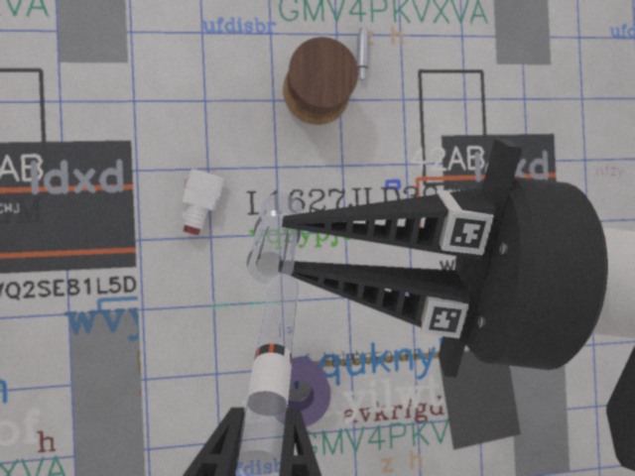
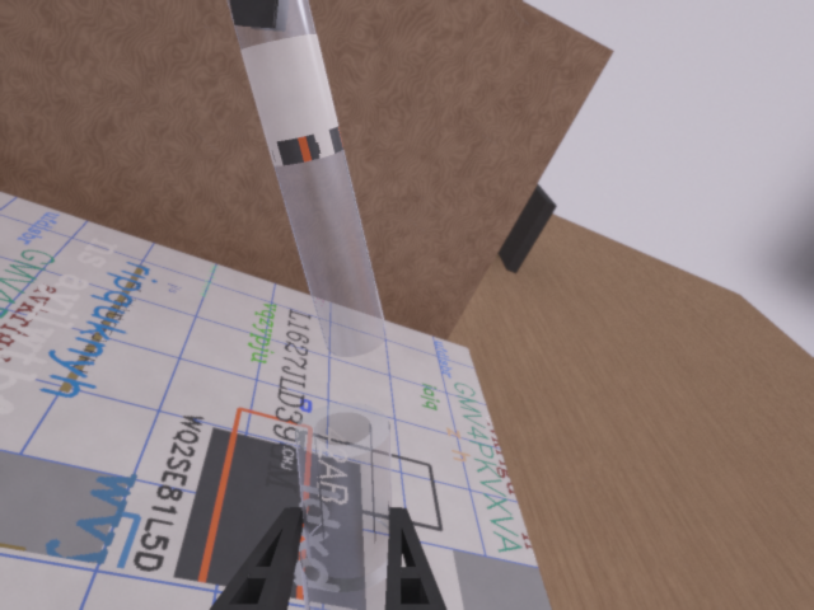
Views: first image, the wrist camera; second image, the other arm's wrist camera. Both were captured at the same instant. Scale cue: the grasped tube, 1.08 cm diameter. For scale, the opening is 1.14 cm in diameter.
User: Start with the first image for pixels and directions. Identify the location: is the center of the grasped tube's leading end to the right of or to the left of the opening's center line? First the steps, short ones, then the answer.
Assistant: Leading end at (283, 284), opening at (270, 264)
Gap along the axis ≈ 22.2 mm
Pushed straight in, it lands at (287, 256)
Its miss has a component of 15.9 px to the right
Scale that way ≈ 2.53 px/mm
Offset = 15.9 / 2.53 = 6.3 mm
Answer: Right

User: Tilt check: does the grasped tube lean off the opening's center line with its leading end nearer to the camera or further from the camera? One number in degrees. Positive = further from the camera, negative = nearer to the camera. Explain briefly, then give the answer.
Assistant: If it were straight, the grasped tube would be seen about 30° from end-on
It's seen about 41° from end-on
Its tail end leans 41 - 30 = 11° further from the camera, so its leading end points nearer to the camera
Answer: -11

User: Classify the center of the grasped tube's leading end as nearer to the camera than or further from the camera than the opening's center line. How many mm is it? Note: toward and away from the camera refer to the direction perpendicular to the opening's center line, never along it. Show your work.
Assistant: The first image: leading end at (283, 284), opening at (270, 264)
The second image: leading end at (357, 343), opening at (342, 428)
Let g be the gap along the axis, d the offset away from the first image's camera, and s the offset to the right in the first image
s ≈ 6.3 mm
In the first image it looks 5.8 mm out along the axis: 0.47 g + 0.88 d - 0.03 s = 5.8
In the second image it looks 14.1 mm out along the axis: 0.82 g + 0.13 d - 0.55 s = 14.1
Solving: g = 22.2 mm, d = -5.1 mm
Answer: Nearer, 5.1 mm
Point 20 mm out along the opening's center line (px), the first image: (264, 289)
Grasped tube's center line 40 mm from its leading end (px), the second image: (294, 103)
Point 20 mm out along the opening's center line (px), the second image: (337, 337)
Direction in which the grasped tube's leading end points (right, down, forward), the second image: [0.20, 0.90, 0.38]
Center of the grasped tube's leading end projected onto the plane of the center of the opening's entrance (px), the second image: (362, 449)

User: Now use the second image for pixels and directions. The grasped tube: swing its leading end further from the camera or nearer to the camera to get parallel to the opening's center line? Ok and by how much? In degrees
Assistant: Further, 1°
